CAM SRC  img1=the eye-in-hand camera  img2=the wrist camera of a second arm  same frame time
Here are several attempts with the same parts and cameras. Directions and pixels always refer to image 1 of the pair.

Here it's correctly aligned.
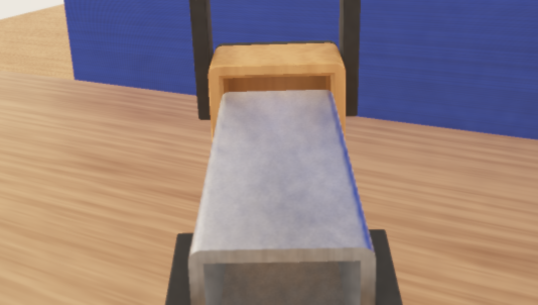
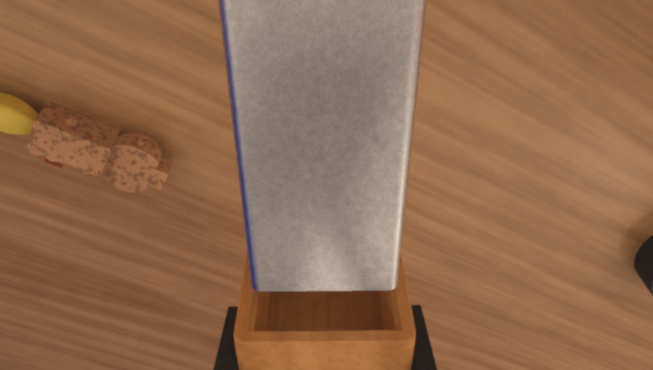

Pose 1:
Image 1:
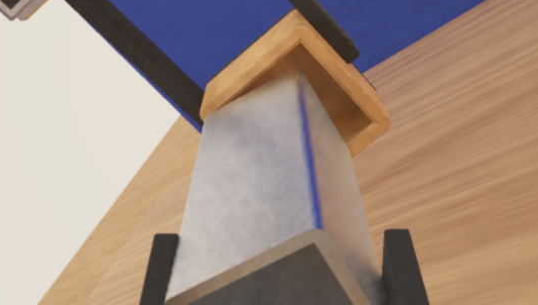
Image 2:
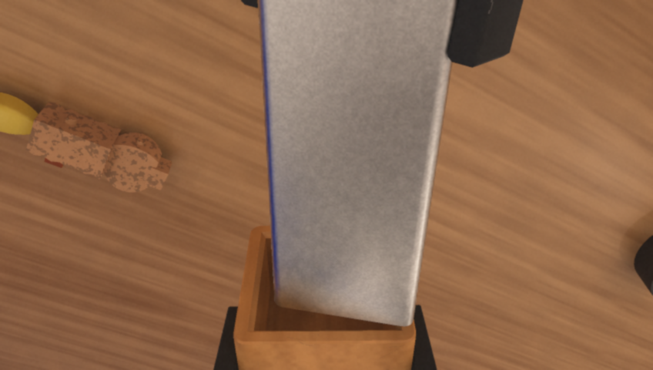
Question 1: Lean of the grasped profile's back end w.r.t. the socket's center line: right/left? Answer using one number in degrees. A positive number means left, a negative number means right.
0

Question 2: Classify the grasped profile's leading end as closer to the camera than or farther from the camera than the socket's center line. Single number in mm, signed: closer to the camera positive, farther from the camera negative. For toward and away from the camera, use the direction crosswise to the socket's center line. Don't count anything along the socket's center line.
-3.9

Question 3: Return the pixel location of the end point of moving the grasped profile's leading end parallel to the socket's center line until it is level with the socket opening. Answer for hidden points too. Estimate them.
(277, 133)

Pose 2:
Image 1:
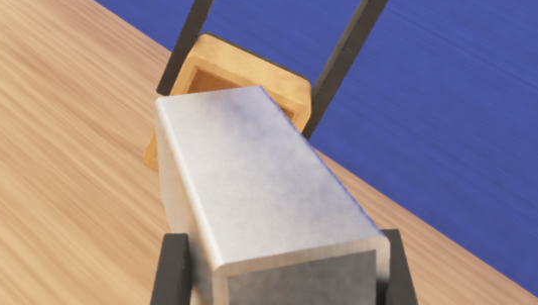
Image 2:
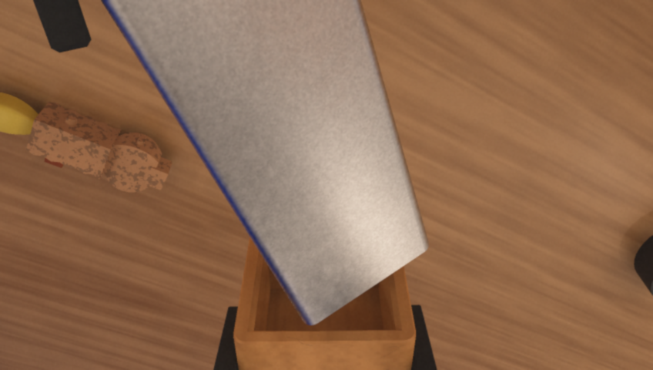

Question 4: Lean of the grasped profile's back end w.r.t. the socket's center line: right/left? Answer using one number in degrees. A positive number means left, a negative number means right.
-18

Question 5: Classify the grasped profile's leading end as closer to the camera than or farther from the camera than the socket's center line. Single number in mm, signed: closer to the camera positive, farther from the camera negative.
+2.9

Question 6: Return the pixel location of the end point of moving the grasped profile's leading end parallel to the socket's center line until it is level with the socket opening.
(219, 125)

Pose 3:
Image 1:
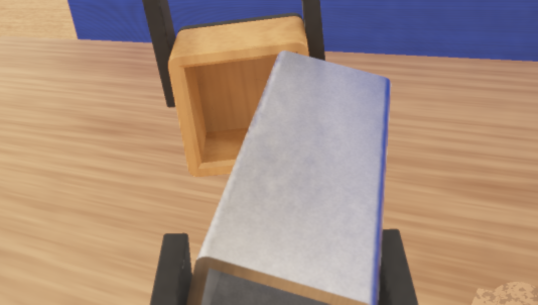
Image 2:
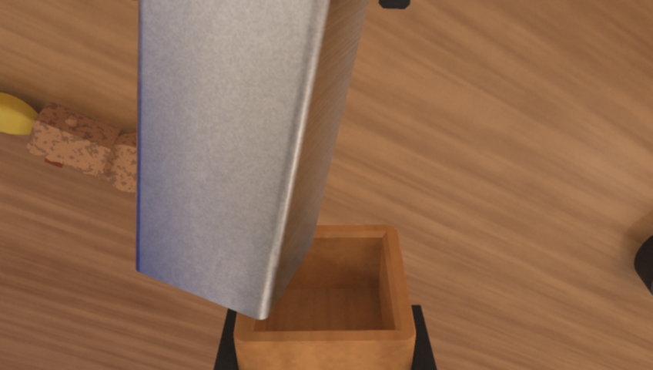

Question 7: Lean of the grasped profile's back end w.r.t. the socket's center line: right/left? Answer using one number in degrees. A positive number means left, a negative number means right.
+11

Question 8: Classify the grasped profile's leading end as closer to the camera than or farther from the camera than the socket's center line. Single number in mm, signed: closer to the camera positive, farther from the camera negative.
+3.1

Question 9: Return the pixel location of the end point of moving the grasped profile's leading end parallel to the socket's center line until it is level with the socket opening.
(319, 97)

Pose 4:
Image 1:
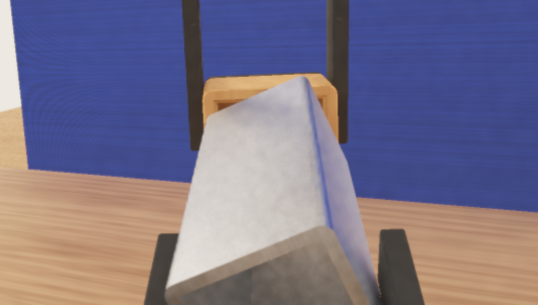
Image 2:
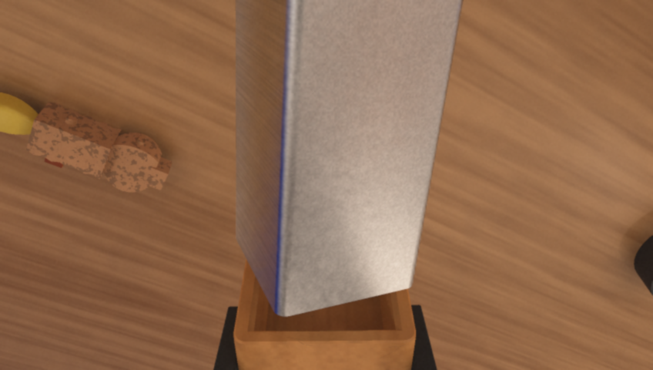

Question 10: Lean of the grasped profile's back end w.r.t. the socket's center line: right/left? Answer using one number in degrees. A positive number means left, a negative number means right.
+6

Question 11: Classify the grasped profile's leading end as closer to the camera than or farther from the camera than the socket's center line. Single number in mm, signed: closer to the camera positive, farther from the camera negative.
+5.3

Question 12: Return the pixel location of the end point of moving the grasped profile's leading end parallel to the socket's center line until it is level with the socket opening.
(274, 133)

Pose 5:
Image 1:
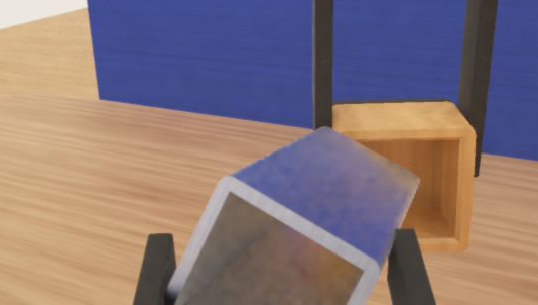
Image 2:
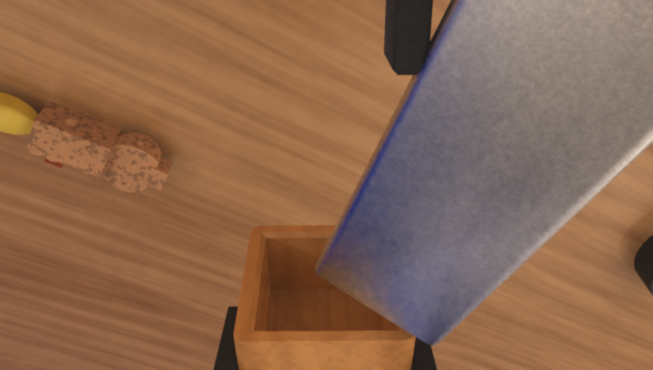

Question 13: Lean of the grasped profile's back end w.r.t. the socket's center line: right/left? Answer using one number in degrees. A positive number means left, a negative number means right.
+11

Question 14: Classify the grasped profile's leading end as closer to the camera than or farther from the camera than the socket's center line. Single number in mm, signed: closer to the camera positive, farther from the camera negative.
+6.8

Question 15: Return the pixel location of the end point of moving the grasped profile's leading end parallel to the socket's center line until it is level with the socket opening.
(343, 187)
